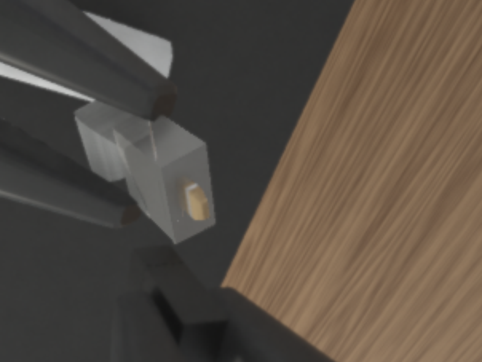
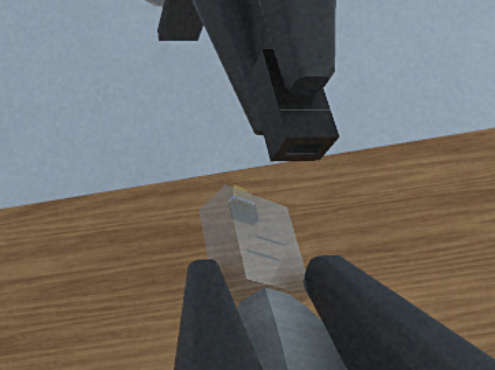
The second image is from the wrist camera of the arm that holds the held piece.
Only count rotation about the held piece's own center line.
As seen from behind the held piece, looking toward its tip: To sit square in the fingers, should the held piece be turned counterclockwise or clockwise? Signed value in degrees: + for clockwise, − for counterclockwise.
-29
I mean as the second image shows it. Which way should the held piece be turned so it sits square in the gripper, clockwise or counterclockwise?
counterclockwise
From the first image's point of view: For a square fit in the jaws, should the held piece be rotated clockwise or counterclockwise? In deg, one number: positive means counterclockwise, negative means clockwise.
-29
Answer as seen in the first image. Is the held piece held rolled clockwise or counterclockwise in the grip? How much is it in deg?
counterclockwise, 29 degrees
